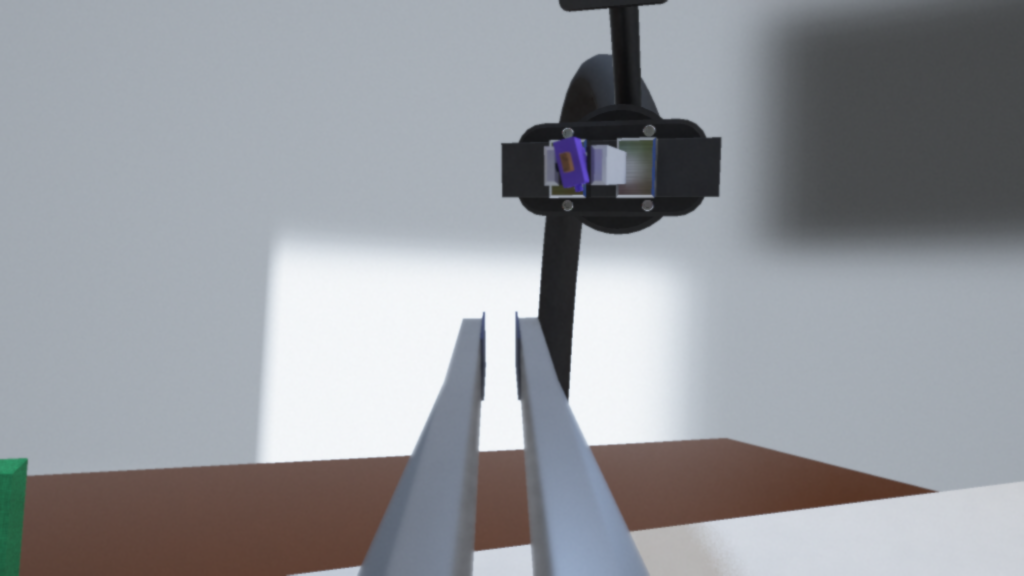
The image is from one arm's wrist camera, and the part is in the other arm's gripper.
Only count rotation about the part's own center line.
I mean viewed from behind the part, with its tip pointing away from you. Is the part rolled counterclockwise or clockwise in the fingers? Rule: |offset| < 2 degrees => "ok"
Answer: Clockwise

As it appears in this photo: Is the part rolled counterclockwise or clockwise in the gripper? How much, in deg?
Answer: Counterclockwise, 14 degrees

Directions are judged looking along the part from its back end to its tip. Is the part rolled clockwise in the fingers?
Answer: Yes

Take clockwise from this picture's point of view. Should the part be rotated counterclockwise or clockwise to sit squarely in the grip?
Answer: Clockwise
